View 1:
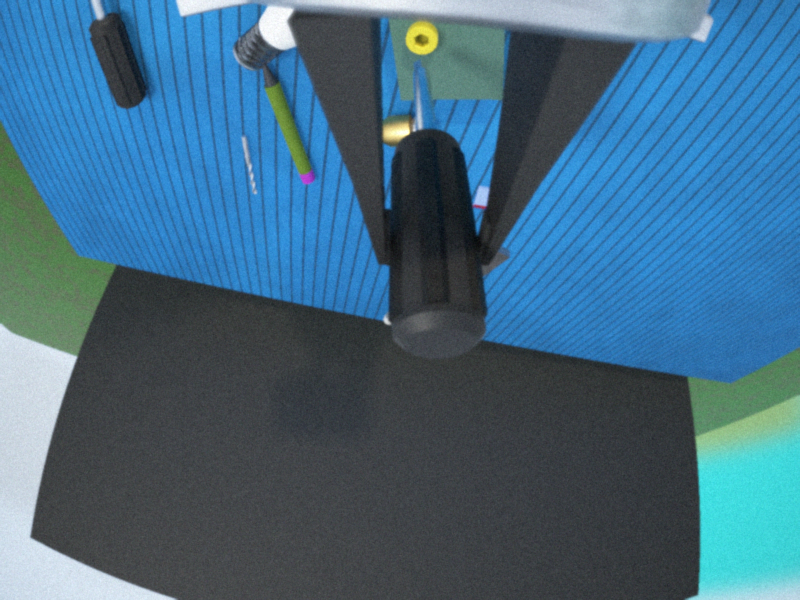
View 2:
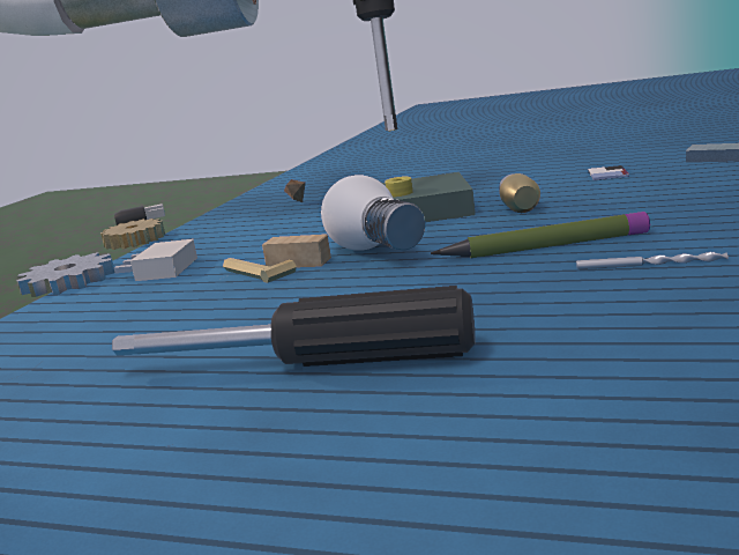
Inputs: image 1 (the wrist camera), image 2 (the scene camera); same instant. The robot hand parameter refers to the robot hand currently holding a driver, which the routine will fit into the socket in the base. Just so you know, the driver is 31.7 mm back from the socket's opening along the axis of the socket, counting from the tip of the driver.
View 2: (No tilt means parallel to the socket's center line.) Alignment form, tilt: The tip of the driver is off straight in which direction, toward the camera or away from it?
The tip is off straight by 6° toward the camera.

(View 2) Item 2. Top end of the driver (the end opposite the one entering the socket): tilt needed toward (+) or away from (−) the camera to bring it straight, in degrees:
6°

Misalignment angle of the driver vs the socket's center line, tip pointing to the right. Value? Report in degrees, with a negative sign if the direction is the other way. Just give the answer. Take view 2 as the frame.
0

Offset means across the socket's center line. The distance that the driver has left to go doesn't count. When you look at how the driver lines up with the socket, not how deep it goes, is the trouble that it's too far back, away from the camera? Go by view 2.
Yes
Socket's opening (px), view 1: [421, 41]
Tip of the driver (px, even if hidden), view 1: [420, 65]
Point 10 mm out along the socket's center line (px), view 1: [420, 48]
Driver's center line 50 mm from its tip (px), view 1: [425, 120]
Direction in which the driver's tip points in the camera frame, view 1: [0.00, -0.86, 0.52]
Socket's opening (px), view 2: [398, 179]
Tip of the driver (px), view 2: [391, 130]
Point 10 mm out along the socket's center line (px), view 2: [396, 164]
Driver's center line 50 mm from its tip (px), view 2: [381, 51]
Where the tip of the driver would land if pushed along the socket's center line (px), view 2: [398, 178]
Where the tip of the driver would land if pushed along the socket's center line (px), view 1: [424, 41]
